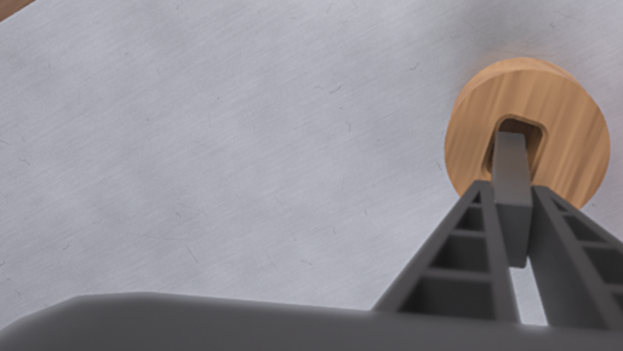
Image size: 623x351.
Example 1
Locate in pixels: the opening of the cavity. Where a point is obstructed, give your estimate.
(514, 152)
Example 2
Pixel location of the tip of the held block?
(507, 155)
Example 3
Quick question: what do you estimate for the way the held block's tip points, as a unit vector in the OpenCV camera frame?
[0.06, -0.28, 0.96]
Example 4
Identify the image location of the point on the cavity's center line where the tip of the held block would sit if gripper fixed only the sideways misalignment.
(514, 153)
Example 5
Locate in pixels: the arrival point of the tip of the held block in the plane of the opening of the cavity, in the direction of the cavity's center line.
(507, 154)
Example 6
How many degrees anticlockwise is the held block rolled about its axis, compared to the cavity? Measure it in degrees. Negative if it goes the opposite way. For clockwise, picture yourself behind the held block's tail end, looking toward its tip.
12
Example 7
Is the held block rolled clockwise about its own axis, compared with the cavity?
no
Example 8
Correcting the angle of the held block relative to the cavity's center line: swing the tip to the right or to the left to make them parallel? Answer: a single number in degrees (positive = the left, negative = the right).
1
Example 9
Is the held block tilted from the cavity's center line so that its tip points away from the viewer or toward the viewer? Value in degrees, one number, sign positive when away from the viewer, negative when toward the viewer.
2
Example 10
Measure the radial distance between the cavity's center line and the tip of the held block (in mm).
3 mm
